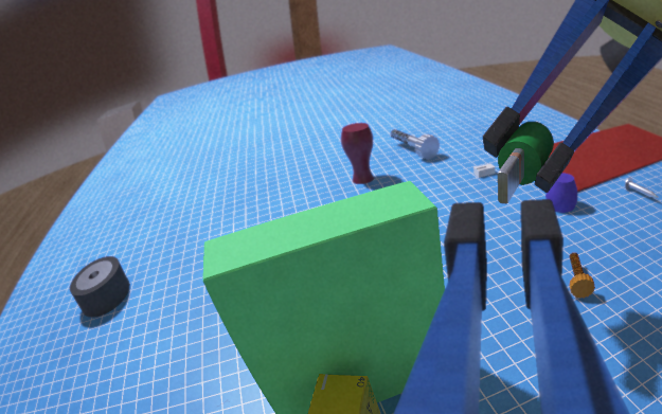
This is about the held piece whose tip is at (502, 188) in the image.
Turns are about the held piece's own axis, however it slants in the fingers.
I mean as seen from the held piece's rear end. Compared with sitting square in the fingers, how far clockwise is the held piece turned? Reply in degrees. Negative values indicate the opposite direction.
26
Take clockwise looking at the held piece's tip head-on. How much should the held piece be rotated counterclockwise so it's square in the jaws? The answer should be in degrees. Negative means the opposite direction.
-26
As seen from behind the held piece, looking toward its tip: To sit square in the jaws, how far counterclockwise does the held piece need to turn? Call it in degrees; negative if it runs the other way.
26
